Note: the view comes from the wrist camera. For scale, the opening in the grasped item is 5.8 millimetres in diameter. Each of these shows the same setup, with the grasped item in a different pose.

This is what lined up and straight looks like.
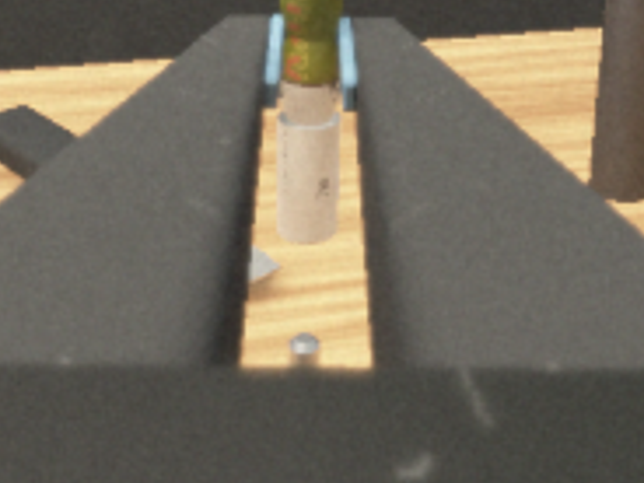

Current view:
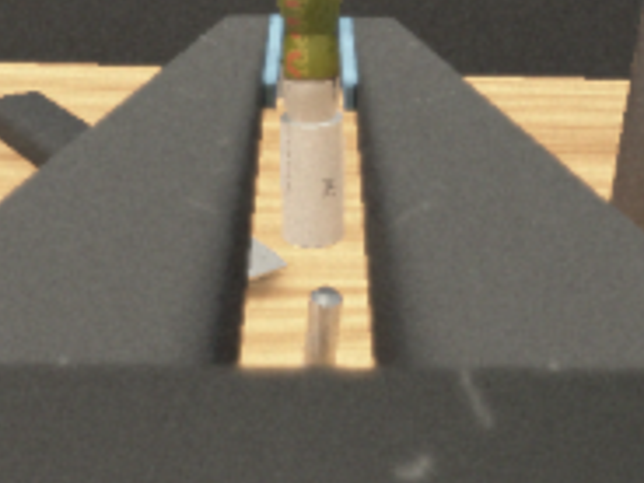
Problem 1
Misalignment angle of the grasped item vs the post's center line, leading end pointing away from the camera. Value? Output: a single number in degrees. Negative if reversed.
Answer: -1

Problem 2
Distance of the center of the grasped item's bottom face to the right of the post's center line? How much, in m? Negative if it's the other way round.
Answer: -0.0032
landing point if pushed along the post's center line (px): [308, 282]

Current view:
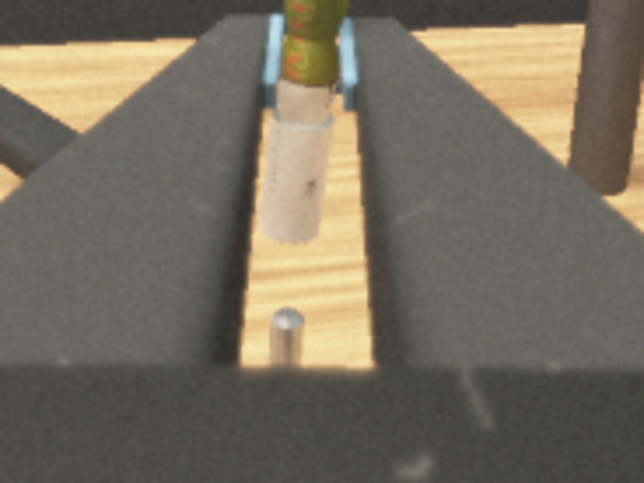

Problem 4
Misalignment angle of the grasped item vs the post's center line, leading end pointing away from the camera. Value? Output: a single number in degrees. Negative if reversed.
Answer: 0

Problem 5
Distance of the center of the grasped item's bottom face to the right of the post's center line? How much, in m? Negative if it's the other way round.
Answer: -0.0006
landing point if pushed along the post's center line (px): [285, 295]

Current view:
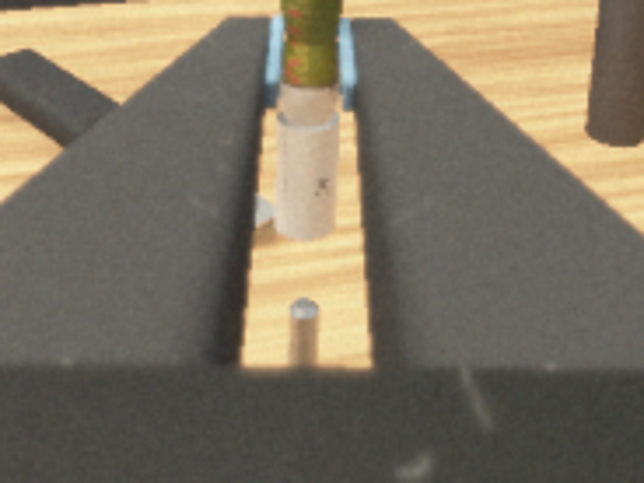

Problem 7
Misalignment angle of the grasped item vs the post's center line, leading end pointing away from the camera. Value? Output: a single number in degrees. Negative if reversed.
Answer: -1

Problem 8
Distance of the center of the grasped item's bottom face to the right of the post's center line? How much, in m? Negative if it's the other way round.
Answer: -0.0001
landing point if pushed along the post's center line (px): [303, 313]

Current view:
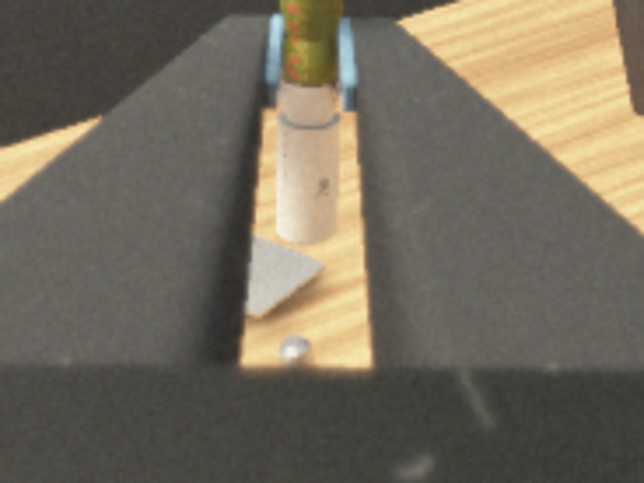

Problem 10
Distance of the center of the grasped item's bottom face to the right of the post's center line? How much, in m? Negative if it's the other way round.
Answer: 0.0070
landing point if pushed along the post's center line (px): [328, 311]

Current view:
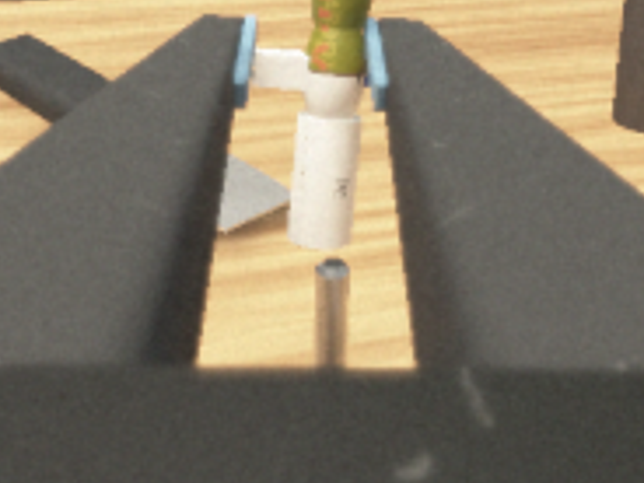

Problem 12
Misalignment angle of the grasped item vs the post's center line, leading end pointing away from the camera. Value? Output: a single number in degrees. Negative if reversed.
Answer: -15

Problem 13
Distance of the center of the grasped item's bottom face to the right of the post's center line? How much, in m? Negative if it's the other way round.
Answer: -0.0022
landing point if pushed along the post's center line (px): [318, 256]

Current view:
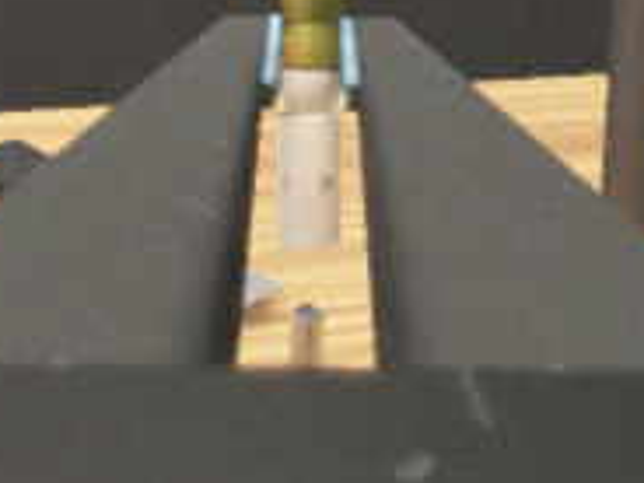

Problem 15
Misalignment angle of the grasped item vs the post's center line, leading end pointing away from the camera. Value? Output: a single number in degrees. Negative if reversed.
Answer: -11

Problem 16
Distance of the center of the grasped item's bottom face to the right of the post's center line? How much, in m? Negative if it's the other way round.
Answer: 0.0000
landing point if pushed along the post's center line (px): [307, 313]

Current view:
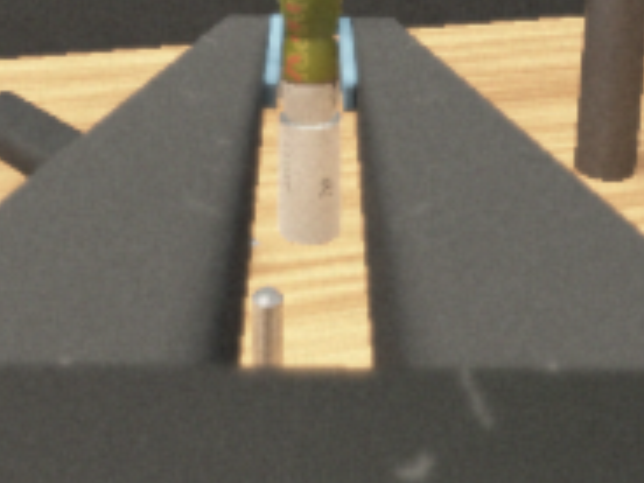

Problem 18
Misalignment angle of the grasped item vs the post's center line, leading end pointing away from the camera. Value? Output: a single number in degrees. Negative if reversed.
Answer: -1

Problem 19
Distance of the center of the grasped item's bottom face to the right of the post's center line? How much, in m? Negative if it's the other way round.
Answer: 0.0069
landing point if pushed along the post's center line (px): [309, 295]
